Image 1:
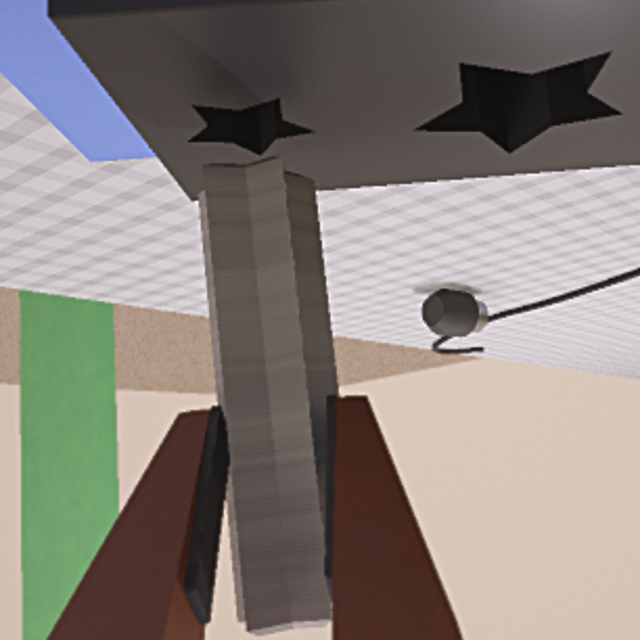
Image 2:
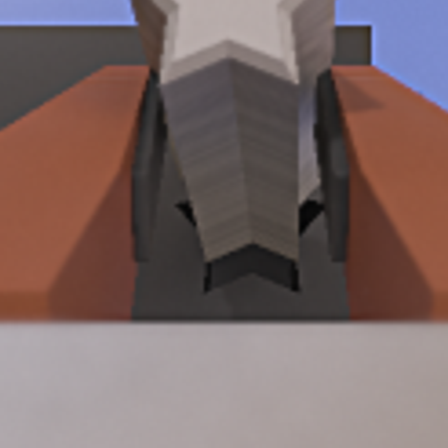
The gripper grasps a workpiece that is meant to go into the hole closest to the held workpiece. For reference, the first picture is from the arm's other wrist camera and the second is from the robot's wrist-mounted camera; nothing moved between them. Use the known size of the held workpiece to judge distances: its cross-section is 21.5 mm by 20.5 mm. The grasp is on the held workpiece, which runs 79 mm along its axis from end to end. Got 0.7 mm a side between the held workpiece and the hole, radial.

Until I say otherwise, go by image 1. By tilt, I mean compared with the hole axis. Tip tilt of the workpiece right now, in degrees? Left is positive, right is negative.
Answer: +2°
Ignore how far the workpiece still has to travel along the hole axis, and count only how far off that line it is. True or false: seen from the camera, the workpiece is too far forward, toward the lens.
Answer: False
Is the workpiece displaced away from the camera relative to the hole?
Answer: Yes
